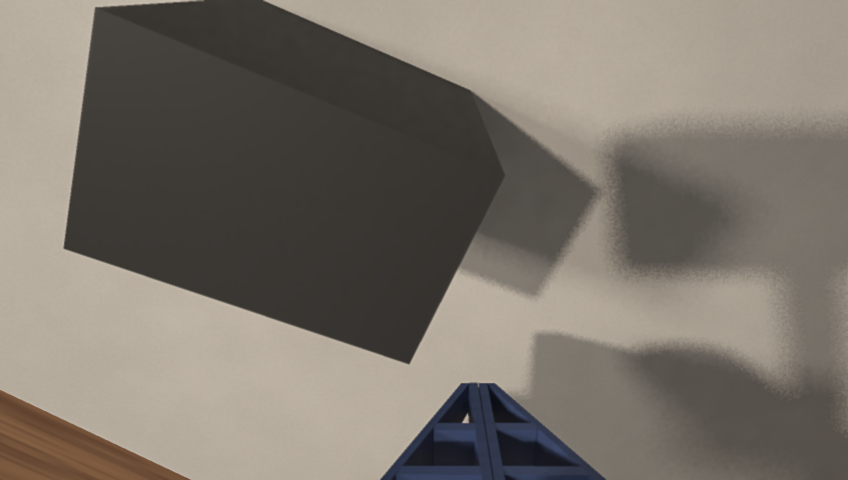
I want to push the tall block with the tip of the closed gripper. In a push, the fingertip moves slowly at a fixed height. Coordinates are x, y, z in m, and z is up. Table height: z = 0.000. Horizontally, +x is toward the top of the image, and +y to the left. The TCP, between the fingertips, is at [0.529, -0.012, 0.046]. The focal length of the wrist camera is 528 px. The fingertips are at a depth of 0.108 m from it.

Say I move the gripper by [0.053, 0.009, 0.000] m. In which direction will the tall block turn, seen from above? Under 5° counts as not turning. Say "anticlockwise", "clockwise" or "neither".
anticlockwise

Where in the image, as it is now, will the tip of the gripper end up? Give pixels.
[435, 142]

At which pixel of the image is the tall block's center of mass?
[319, 149]

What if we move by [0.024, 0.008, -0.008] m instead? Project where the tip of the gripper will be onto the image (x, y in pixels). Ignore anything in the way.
[439, 276]

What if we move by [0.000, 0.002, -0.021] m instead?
[461, 336]

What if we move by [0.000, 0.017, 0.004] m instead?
[390, 413]

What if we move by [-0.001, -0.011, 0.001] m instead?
[533, 407]

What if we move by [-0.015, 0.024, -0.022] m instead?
[371, 381]

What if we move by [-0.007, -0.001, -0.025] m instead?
[473, 349]
